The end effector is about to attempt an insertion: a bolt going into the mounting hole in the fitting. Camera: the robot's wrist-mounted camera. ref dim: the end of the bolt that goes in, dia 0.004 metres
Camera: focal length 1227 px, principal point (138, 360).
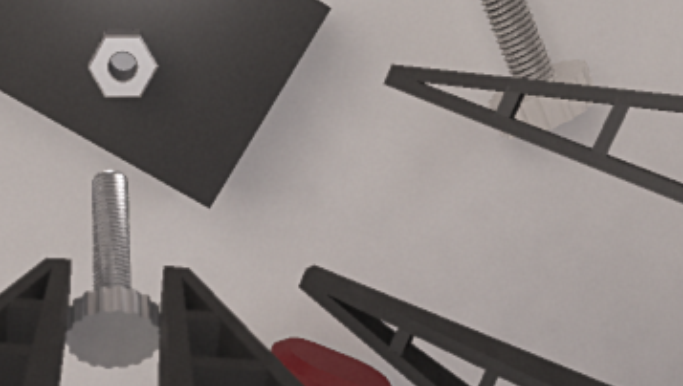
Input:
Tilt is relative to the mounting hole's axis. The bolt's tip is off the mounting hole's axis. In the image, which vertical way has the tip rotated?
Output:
Up

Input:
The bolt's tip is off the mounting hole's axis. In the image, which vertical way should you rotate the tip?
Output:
Down

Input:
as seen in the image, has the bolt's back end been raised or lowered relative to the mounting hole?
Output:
it's been lowered.

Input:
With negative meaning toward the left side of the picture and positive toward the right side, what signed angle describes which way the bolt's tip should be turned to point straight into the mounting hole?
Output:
+1.9°

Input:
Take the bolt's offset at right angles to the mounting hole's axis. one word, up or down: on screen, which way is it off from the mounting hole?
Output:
down

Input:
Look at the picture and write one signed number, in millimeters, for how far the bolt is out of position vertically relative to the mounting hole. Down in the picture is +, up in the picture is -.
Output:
+1.4 mm
